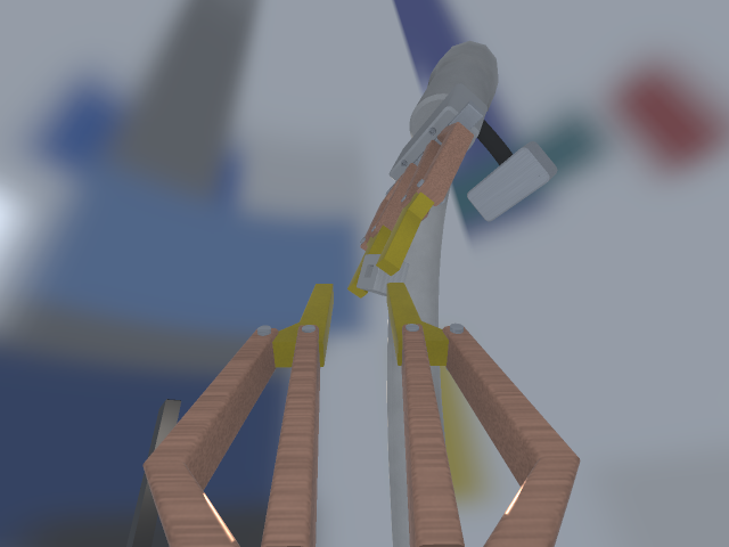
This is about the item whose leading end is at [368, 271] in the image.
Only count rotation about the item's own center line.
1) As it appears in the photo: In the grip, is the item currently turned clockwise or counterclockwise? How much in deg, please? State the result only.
clockwise, 25°
